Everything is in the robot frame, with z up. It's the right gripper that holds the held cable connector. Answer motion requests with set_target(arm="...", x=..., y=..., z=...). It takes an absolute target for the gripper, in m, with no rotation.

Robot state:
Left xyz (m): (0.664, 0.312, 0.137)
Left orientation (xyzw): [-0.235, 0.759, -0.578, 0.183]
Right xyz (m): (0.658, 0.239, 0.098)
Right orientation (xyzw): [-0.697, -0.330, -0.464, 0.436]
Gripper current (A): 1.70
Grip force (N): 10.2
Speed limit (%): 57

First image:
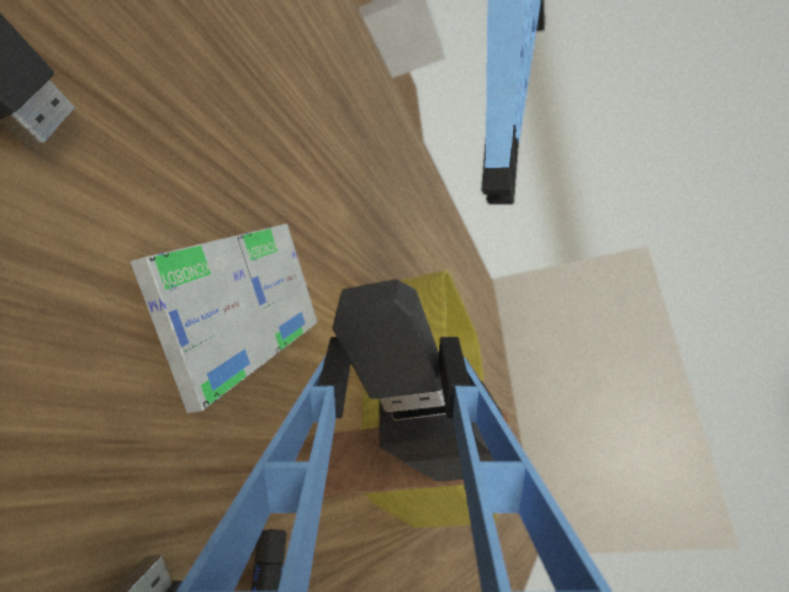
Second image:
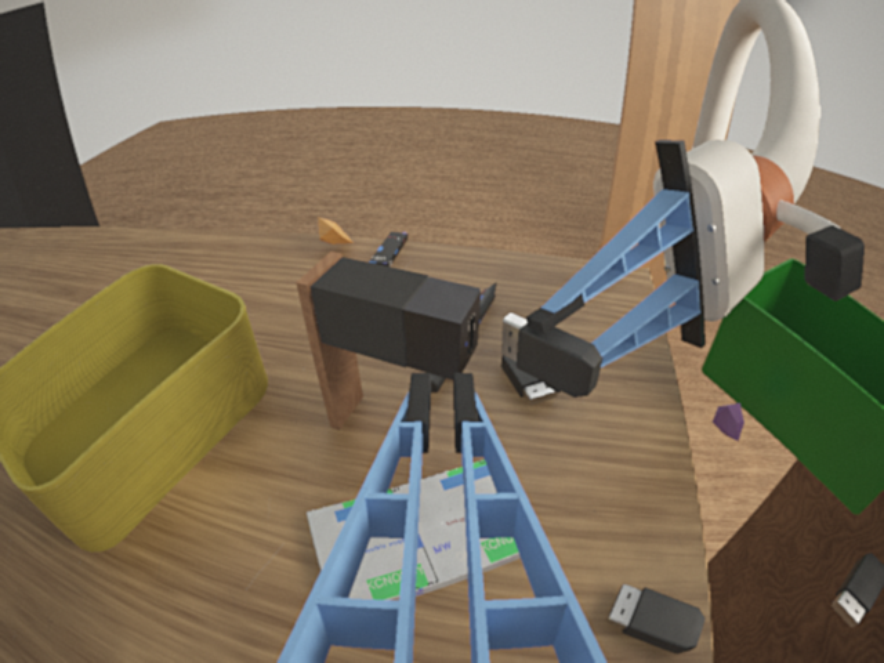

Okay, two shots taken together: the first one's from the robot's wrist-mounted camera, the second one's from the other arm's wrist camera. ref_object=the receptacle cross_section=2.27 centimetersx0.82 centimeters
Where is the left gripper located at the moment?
(0.664, 0.312, 0.137)

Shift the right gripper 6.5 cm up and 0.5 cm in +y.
set_target(arm="right", x=0.658, y=0.244, z=0.163)
